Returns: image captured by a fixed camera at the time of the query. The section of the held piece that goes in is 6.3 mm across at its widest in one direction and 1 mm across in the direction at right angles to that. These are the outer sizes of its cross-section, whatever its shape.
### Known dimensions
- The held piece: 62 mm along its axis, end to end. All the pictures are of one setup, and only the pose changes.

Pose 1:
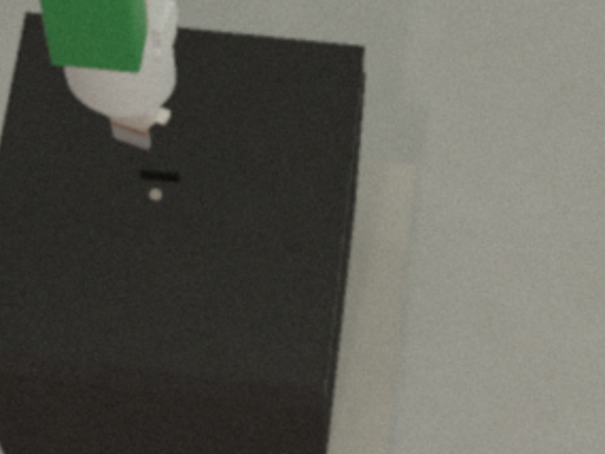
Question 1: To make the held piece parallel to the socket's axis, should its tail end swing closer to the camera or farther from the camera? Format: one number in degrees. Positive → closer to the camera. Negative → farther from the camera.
0

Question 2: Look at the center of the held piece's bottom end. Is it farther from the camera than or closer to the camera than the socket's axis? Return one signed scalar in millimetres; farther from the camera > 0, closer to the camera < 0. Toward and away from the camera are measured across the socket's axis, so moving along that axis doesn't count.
0.7

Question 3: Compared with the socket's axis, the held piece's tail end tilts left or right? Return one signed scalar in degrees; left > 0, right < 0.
0
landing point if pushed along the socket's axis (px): (138, 175)
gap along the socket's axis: 13.0 mm

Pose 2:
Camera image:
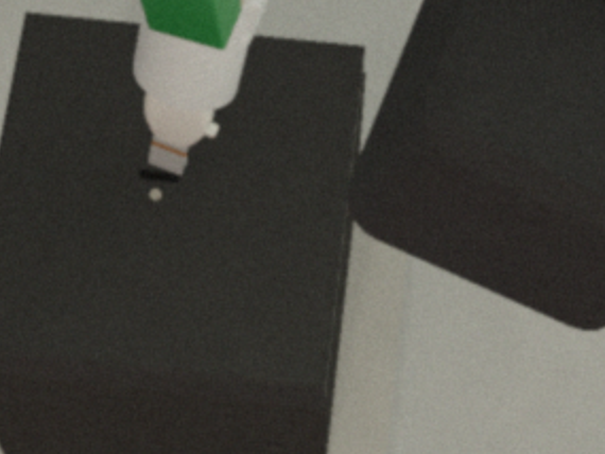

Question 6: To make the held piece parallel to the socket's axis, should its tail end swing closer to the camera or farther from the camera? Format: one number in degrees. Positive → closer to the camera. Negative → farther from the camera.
12

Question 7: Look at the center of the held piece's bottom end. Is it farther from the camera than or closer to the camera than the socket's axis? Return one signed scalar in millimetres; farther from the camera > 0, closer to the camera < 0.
0.7

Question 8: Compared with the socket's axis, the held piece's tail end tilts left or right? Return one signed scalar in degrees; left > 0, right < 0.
-13
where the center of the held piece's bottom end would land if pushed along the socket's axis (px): (166, 171)
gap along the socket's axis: 1.6 mm
